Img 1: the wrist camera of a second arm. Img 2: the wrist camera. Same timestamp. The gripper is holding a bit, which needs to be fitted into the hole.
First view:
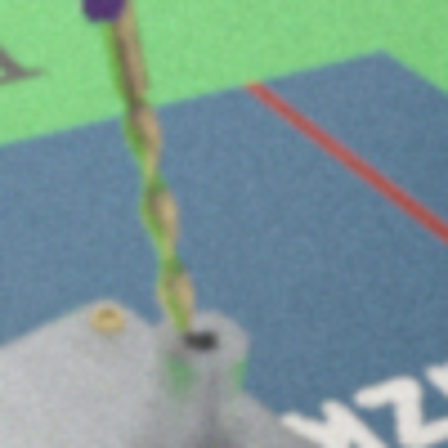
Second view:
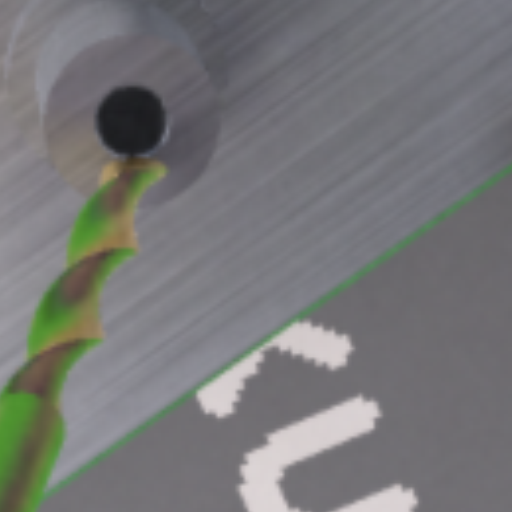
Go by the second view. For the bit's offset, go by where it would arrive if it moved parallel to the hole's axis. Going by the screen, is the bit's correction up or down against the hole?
The correction is up on the screen.
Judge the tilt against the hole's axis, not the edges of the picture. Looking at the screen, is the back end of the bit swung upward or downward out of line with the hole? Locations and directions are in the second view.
downward
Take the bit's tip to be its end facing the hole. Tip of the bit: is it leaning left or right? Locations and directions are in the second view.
Right.
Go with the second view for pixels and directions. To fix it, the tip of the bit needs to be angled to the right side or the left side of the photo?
It needs to be angled to the left side.
